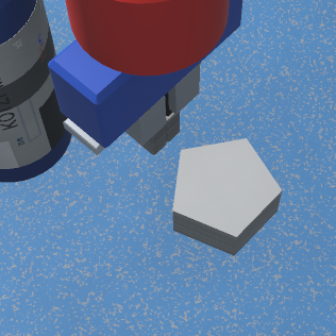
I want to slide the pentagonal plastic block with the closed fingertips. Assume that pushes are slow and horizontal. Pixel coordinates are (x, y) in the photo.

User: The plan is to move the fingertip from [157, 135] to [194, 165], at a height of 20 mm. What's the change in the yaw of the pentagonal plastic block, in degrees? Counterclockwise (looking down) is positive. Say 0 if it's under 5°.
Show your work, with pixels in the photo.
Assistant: In the photo, it goes mostly right.
The center of mass is at [222, 195]. Projected to the push's height, it's at [223, 188].
The push's line passes through the center of mass.
Pushing right, through the center of mass, slides it with almost no turn.
Answer: 0
